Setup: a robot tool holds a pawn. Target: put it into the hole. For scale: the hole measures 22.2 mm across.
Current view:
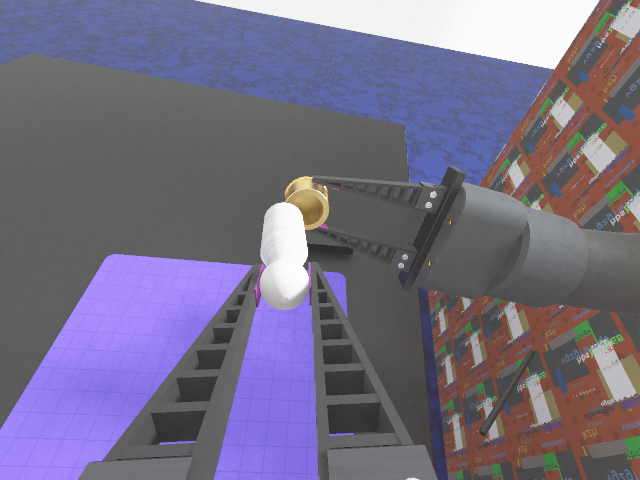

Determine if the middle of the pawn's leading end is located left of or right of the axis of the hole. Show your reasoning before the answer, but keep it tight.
Leading end at (283, 220), hole at (307, 210)
Gap along the axis ≈ 41.6 mm
Pushed straight in, it lands at (287, 194)
Its miss has a component of 20.6 px left
Scale that way ≈ 1.49 px/mm
Offset = 20.6 / 1.49 = 13.8 mm
Answer: left
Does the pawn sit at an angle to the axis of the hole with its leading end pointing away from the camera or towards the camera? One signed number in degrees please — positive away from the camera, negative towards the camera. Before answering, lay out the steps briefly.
If it were straight, the pawn would be seen about 24° from end-on
It's seen about 24° from end-on
Its tail end leans 24 - 24 = 0°
Answer: 0
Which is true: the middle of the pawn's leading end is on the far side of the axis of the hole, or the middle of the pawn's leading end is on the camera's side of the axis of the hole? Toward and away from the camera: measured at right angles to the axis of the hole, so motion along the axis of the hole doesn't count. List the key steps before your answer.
Leading end at (283, 220), hole at (307, 210)
Gap along the axis ≈ 41.6 mm
Pushed straight in, it lands at (287, 194)
Its miss has a component of 14.3 px towards the camera
Scale that way ≈ 1.4 px/mm
Offset = 14.3 / 1.4 = 10.2 mm
Answer: camera's side
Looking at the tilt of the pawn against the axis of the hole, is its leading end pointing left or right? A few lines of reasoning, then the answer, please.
Leading end at (283, 220)
50 mm back along its center line: (284, 271)
If it were straight, that would be at (277, 271)
The difference has a component of 7.6 px right
At about 2.53 px/mm, that's 7.6 / 2.53 = 3.0 mm
Its tail end leans asin(3.0 / 50) = 3° that way, so its leading end points left
Answer: left
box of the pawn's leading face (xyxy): [265, 203, 301, 236]
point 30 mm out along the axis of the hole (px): (307, 229)
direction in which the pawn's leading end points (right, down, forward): [-0.11, -0.47, 0.88]
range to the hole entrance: 20.8 cm
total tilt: 3 degrees
